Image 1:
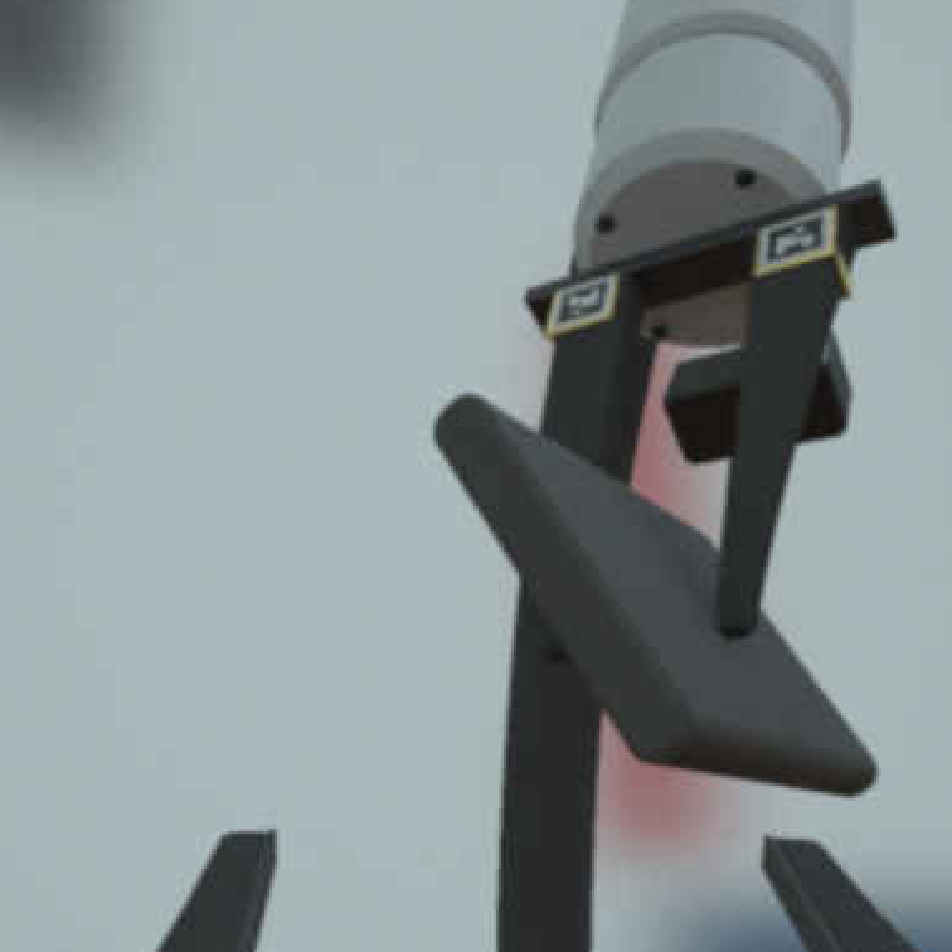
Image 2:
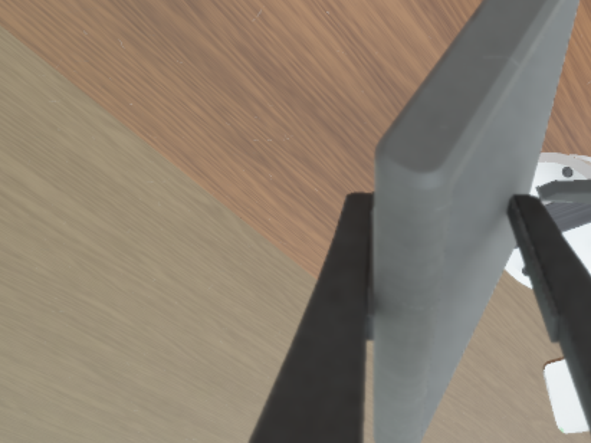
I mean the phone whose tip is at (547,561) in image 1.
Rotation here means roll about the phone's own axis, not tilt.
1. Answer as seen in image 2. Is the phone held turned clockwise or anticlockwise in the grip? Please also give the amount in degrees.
clockwise, 30°
